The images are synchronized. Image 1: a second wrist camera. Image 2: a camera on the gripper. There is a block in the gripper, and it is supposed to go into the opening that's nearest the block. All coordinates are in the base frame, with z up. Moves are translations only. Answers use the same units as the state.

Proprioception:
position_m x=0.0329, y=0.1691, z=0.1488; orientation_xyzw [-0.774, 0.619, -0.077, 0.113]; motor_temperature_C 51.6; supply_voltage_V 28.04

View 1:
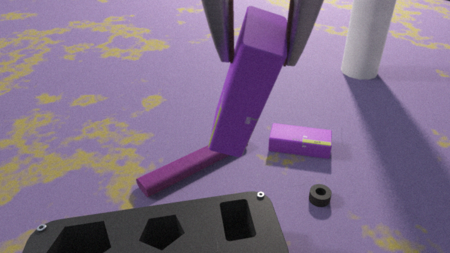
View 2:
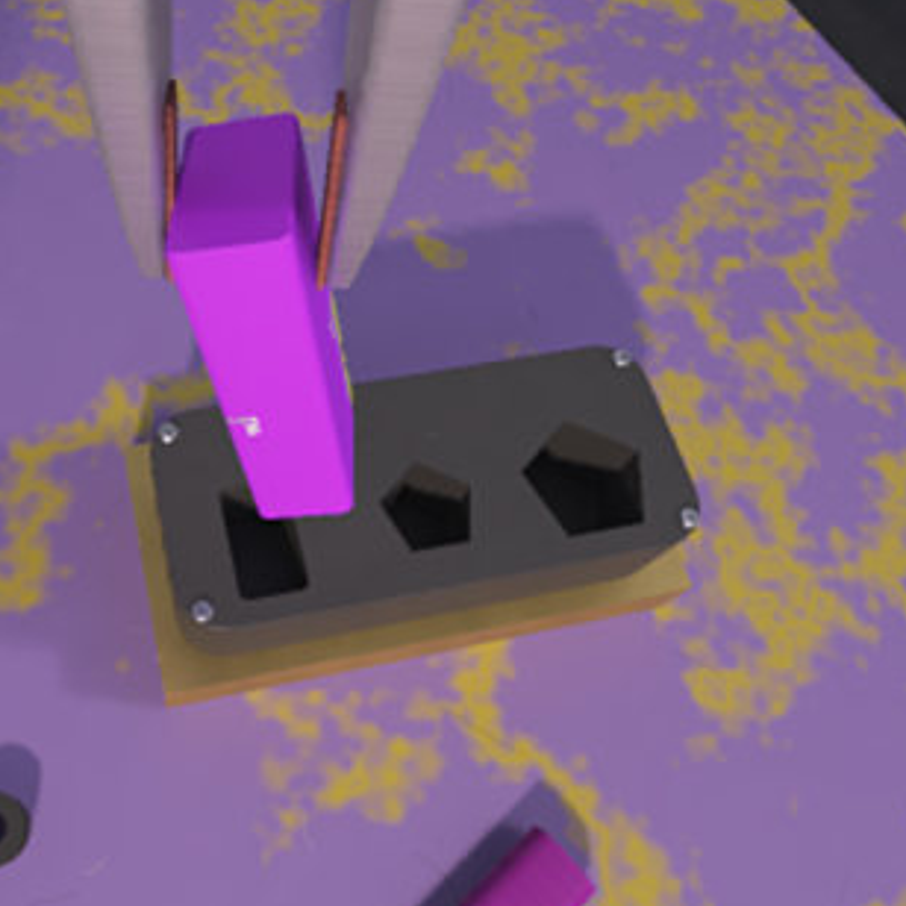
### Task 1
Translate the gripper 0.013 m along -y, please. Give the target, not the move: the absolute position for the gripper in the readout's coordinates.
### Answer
x=0.0329, y=0.1561, z=0.1488
